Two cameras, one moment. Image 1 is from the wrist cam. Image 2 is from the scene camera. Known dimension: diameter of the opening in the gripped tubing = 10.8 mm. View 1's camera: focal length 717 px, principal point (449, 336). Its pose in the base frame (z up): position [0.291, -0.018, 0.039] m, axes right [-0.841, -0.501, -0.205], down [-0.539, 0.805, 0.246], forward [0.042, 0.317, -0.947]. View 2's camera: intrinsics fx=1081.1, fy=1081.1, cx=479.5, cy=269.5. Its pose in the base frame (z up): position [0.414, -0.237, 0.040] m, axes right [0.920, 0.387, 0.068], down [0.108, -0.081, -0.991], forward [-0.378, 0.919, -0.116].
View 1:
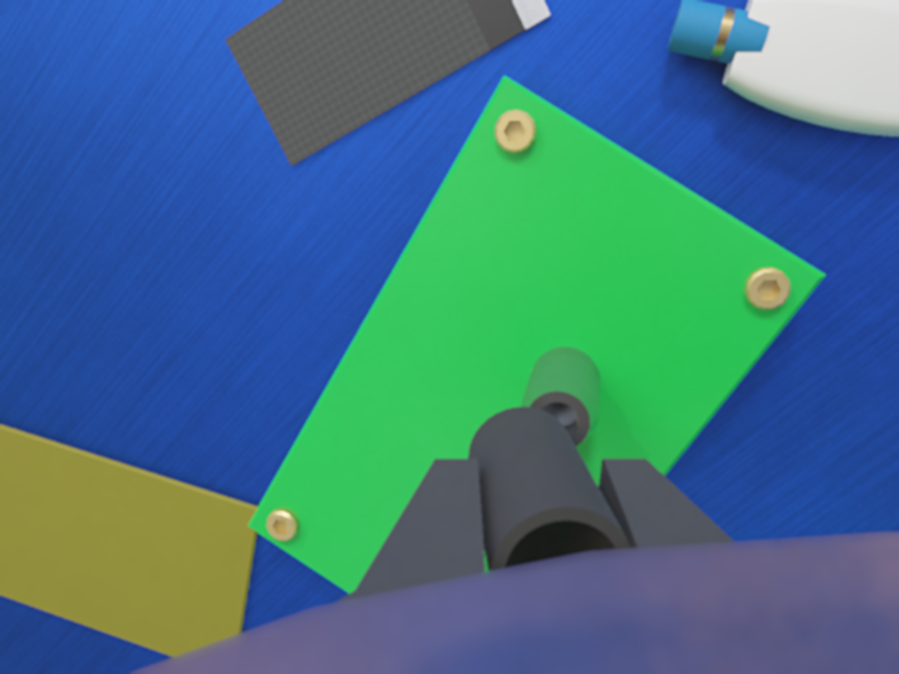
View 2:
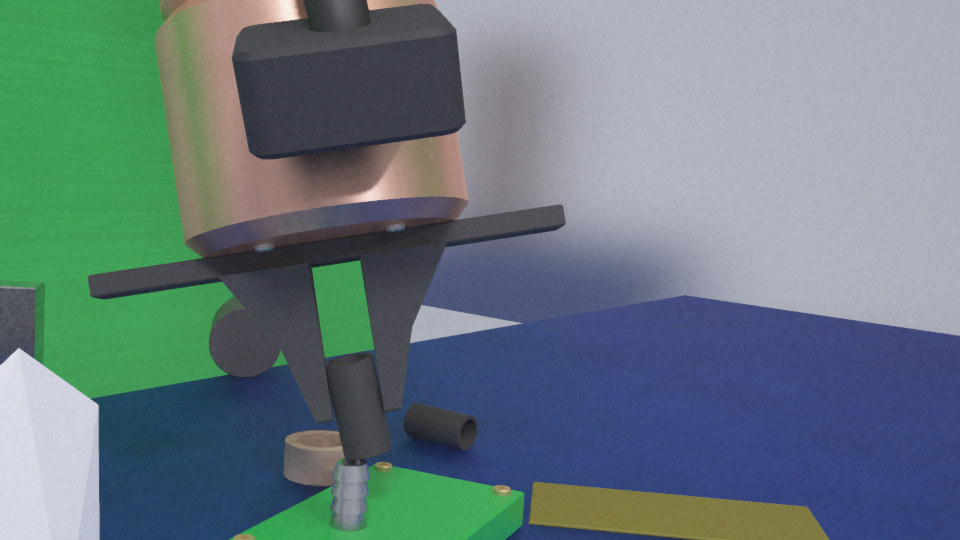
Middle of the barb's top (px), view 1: (557, 421)
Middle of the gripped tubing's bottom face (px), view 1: (520, 455)
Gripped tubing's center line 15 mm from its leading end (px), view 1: (540, 513)
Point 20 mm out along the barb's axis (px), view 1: (545, 492)
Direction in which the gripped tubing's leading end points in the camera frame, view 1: [-0.05, -0.25, 0.97]
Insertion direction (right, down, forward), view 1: [0.21, -0.25, 0.95]
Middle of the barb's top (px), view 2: (351, 462)
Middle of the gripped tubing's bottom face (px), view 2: (368, 451)
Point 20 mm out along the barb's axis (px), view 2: (355, 389)
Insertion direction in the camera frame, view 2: [-0.07, 0.99, 0.12]
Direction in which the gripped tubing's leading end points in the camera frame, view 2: [0.19, 0.97, 0.15]
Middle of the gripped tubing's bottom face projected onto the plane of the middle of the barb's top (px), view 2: (367, 457)
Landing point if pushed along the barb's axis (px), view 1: (521, 449)
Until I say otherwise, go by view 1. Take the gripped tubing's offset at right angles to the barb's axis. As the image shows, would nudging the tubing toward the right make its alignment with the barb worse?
No
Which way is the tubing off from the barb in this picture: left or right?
left
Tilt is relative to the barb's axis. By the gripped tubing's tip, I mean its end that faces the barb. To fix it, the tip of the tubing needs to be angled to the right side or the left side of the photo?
It needs to be angled to the right side.
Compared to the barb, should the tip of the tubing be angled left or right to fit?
Right.
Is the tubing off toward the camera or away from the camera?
away from the camera
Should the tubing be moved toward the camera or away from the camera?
toward the camera
